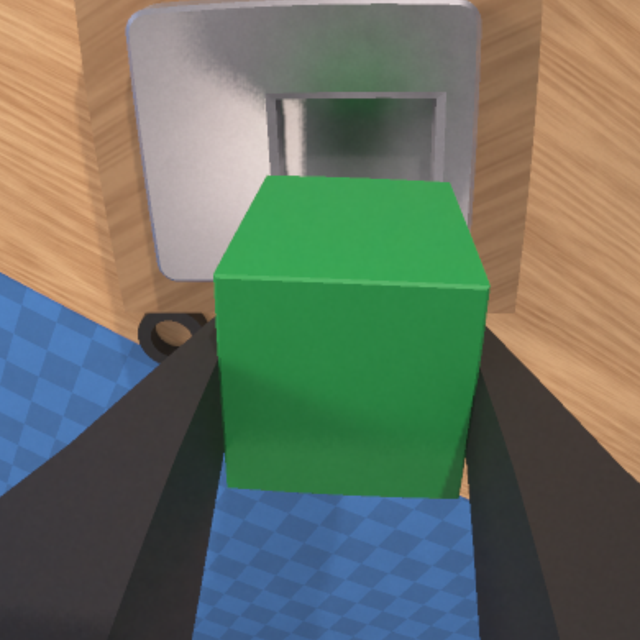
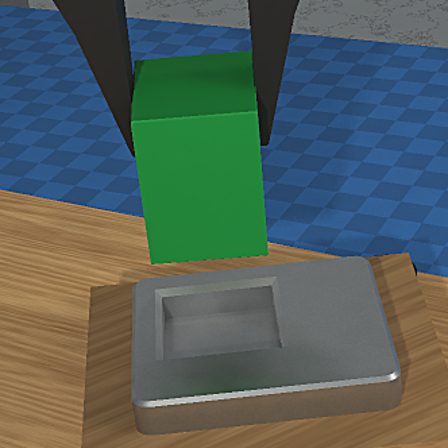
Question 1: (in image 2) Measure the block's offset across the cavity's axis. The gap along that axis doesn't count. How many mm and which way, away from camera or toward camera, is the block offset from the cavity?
7.5 mm away from the camera.

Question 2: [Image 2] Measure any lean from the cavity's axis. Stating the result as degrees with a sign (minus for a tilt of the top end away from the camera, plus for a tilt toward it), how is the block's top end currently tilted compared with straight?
+6°

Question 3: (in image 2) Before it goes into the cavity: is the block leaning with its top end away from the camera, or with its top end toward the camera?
toward

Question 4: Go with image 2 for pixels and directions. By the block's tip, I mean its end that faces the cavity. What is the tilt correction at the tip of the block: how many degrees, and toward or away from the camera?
6° toward the camera

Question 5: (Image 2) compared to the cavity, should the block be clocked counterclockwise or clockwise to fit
counterclockwise
